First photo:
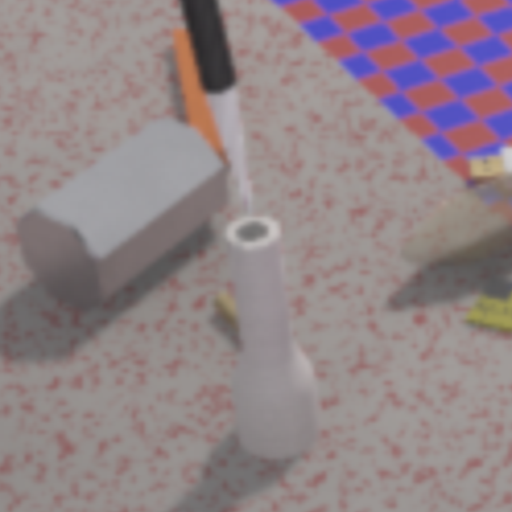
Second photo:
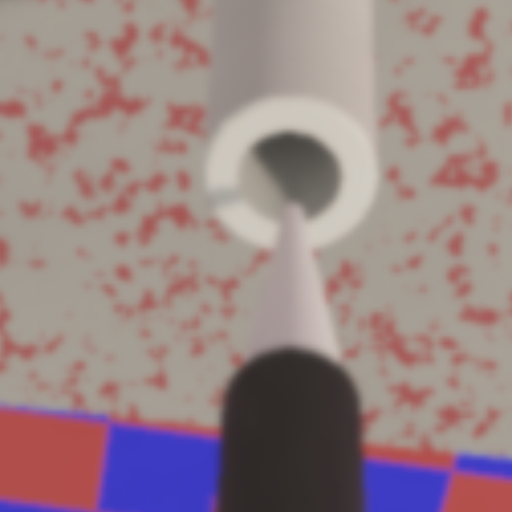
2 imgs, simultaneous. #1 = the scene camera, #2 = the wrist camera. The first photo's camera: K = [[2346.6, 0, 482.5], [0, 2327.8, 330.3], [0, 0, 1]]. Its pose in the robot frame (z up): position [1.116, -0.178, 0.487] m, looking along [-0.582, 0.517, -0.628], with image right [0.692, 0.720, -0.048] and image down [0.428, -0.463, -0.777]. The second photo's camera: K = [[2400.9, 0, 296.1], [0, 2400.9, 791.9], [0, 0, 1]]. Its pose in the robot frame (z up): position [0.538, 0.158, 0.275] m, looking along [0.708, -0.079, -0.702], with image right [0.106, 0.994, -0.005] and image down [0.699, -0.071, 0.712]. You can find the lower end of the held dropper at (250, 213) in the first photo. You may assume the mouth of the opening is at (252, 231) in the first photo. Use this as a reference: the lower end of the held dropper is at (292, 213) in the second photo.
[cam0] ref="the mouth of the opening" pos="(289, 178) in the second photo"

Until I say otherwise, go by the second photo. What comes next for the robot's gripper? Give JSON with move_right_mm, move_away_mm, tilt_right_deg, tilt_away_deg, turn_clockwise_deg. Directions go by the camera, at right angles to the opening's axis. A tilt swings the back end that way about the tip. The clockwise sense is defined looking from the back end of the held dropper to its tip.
{"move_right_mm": -0.3, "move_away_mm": 0.2, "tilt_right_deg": 0, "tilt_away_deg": 11, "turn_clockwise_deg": 0}
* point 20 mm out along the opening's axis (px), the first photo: (244, 176)
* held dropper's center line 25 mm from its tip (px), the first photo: (232, 137)
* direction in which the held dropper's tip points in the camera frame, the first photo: [0.16, 0.86, 0.49]
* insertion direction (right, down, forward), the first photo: [0.05, 0.78, 0.63]
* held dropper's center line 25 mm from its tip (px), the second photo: (291, 323)
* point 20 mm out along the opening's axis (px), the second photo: (287, 301)
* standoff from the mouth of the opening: 6 mm
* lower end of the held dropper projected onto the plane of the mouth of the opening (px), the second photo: (292, 176)
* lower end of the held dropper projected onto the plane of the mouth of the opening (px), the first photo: (252, 230)
